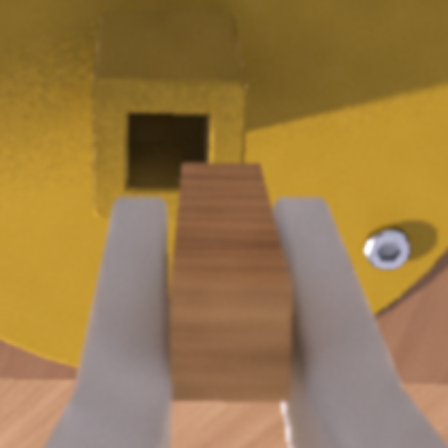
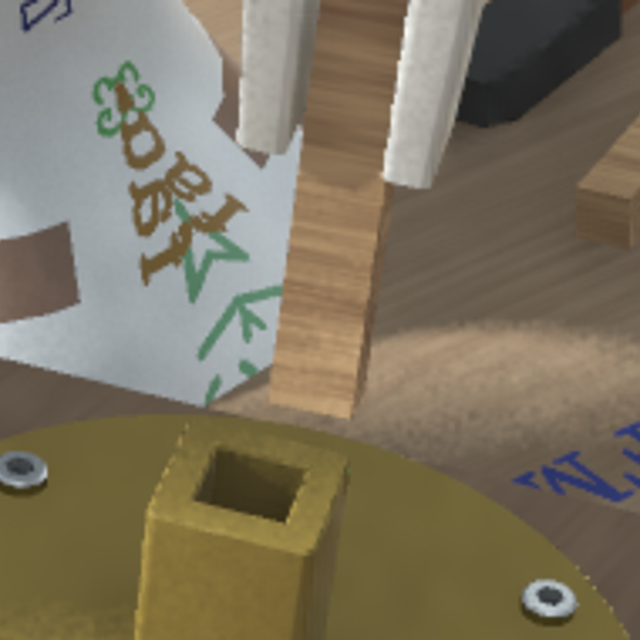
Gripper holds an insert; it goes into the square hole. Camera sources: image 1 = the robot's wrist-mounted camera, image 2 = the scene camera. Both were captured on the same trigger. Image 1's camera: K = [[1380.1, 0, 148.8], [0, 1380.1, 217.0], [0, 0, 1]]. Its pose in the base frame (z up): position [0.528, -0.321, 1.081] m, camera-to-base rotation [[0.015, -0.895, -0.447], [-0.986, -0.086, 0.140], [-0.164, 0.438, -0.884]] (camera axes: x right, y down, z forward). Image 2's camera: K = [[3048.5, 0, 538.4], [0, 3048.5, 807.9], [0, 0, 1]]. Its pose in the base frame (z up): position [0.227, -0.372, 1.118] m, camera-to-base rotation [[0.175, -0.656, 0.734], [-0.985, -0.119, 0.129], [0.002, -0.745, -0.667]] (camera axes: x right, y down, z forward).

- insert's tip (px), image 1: x=220, y=201
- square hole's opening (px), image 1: x=168, y=152
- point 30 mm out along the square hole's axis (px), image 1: x=172, y=283
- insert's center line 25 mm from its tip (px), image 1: x=224, y=253
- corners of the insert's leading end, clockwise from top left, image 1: x=182, y=162, x=260, y=163, x=258, y=239, x=181, y=238
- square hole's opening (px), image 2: x=251, y=482
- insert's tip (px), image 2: x=316, y=397
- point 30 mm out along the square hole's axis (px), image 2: x=283, y=228
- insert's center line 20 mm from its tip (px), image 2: x=344, y=197
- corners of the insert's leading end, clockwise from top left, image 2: x=283, y=375, x=364, y=391, x=350, y=419, x=267, y=402
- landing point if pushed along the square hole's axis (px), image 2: x=302, y=495
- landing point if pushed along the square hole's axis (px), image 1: x=215, y=154
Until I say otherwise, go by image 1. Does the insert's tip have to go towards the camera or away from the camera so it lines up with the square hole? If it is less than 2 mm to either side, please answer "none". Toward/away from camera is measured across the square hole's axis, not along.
none
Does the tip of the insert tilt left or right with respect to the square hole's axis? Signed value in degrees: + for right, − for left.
1
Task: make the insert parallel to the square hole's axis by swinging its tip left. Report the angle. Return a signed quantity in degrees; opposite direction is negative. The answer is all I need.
1
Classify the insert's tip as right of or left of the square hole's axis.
right
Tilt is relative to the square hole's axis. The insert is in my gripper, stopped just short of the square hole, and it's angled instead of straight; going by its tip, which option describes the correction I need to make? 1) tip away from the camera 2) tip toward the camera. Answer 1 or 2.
2
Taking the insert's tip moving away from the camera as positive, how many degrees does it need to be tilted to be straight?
-16°
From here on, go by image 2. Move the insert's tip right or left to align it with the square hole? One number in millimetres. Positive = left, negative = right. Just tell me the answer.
5.2
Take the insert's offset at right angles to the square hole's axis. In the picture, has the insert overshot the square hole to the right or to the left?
It has overshot to the right.
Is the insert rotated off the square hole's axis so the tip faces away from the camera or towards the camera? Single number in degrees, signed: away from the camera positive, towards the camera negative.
-16
